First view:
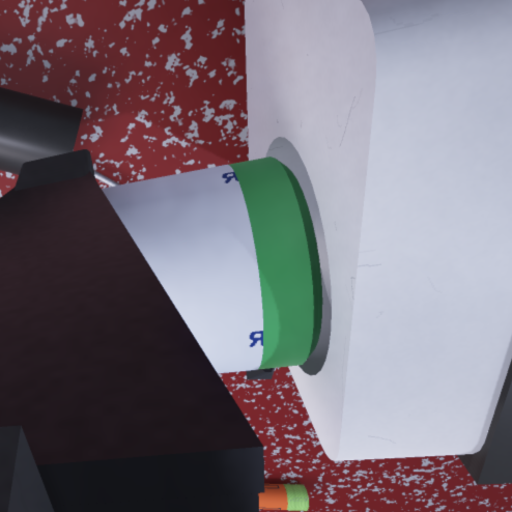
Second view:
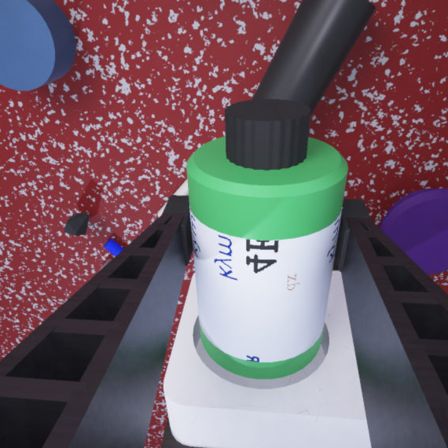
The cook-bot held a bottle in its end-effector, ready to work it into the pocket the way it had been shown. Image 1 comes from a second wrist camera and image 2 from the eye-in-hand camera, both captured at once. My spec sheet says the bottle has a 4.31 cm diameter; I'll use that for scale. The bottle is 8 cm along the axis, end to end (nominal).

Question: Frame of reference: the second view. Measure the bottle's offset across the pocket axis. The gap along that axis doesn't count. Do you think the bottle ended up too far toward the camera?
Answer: Yes

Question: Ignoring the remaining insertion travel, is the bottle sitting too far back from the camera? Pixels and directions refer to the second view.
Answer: No.

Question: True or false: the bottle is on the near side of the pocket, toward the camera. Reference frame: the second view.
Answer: True
